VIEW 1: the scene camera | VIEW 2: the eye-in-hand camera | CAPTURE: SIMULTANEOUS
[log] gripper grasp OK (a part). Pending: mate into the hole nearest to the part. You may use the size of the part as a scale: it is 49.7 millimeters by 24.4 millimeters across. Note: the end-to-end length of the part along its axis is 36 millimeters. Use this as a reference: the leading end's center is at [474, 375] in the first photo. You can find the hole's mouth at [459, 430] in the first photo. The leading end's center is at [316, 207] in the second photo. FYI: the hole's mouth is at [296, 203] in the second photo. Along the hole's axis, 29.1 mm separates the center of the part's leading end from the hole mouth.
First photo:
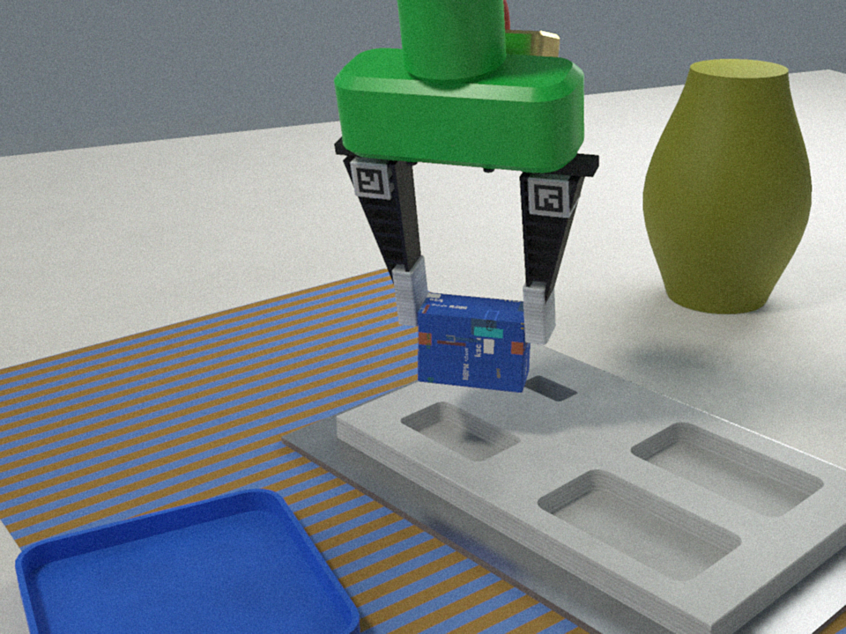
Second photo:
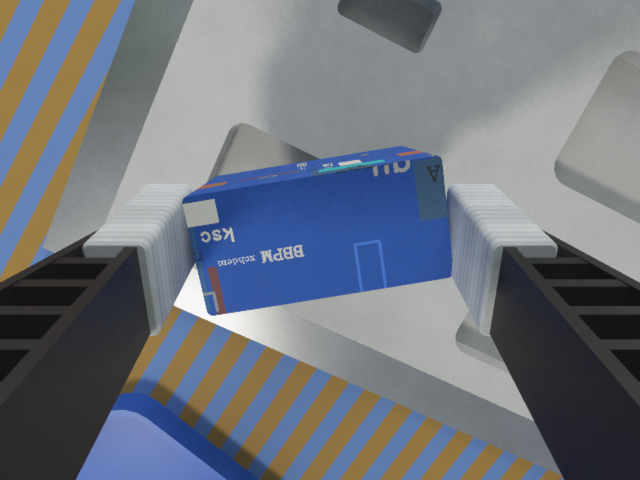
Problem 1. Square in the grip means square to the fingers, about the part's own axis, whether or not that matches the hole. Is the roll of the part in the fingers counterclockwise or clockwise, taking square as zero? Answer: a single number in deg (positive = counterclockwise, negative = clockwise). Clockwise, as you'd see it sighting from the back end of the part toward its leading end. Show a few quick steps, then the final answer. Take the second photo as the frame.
Across its leading end, its midline runs from [222, 222] to [410, 192]
Square in the fingers, that would run from [221, 207] to [410, 206]
So it's rolled about 9° counterclockwise
Final answer: +9
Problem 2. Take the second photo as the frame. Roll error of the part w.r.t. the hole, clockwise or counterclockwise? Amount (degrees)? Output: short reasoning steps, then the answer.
Across its leading end, its midline runs from [222, 222] to [410, 192]
Matched to the hole, that would run from [228, 166] to [400, 246]
So it's rolled about 35° counterclockwise
Final answer: counterclockwise, 35 degrees
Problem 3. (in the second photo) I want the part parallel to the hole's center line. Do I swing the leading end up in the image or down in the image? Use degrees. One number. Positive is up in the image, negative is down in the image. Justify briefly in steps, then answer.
Leading end at [316, 207]
30 mm back along its center line: [320, 232]
If it were straight, that would be at [317, 230]
The difference has a component of 1.9 px down in the image
At about 4.8 px/mm, that's 1.9 / 4.8 = 0.4 mm
Its back end leans asin(0.4 / 30) = 1° that way, so its leading end points up in the image
Final answer: -1
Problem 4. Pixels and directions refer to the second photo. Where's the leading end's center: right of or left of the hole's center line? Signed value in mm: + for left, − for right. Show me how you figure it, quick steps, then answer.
Leading end at [316, 207], hole at [296, 203]
Gap along the axis ≈ 29.1 mm
Pushed straight in, it lands at [316, 193]
Its miss has a component of 19.5 px right
Scale that way ≈ 3.14 px/mm
Offset = 19.5 / 3.14 = 6.2 mm
Final answer: -6.2
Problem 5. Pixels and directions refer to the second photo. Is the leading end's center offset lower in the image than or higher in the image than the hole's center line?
higher
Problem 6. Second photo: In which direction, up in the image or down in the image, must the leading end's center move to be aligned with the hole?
down
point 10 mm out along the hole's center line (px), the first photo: [459, 411]
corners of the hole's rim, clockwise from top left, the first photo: [396, 420], [443, 399], [524, 440], [477, 463]
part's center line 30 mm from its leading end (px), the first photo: [475, 318]
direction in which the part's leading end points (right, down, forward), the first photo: [0.00, 0.91, 0.42]
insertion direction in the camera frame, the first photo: [0.01, 0.92, 0.40]
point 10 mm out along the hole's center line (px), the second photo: [295, 208]
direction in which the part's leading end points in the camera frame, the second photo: [-0.03, -0.23, 0.97]
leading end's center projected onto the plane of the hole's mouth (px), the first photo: [473, 429]
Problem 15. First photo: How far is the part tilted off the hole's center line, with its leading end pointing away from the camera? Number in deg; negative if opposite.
+1
